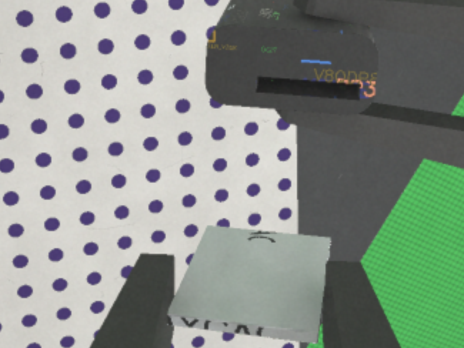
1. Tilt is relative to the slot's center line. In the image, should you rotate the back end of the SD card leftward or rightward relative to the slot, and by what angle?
Rightward, 5°
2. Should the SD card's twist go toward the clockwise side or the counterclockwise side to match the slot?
clockwise
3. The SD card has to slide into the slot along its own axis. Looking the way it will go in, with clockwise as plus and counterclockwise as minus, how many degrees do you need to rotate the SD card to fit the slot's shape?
+2°
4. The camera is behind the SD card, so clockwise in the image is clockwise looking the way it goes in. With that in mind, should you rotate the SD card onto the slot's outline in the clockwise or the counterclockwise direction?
Rotate it in the clockwise direction.
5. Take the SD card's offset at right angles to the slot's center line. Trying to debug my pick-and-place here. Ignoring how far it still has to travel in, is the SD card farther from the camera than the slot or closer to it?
Farther
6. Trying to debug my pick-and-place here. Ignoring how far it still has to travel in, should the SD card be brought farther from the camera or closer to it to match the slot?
Closer
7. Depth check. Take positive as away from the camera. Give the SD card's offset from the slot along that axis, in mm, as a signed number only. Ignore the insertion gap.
+15
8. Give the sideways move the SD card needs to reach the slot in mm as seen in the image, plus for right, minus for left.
+7 mm
